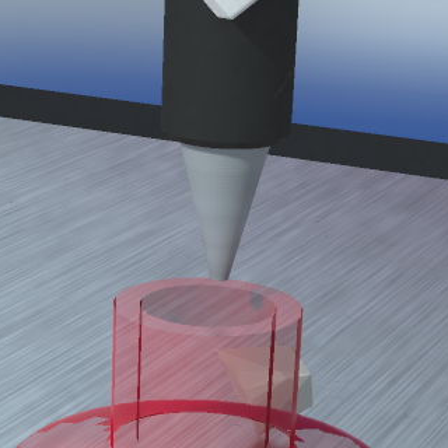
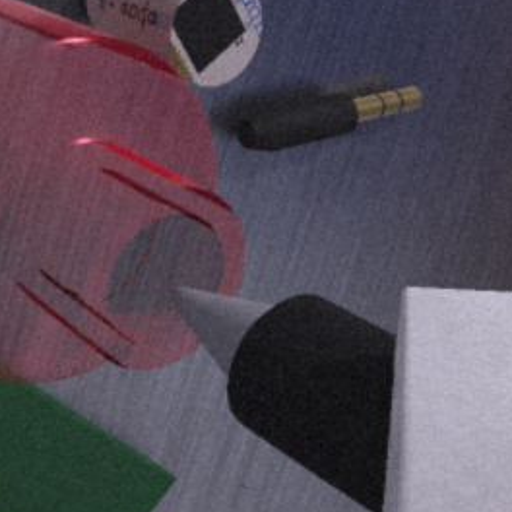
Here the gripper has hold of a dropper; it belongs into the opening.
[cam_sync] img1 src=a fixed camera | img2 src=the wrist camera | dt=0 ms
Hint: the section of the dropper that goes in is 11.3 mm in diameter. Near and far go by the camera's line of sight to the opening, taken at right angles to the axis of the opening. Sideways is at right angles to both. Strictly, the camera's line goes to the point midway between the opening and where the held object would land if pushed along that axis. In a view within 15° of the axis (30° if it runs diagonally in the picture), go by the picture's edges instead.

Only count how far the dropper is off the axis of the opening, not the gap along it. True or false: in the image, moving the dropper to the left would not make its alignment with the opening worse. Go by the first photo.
True
